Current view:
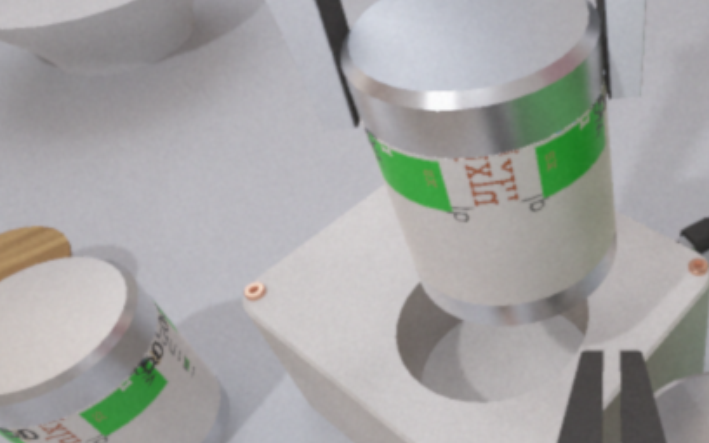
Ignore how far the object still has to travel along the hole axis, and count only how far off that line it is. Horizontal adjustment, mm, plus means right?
-10 mm
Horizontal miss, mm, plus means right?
10 mm
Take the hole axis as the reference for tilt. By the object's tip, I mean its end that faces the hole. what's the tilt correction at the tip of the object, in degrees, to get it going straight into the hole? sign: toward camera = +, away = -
-2°
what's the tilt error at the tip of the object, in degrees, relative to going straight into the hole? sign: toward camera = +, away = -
+2°
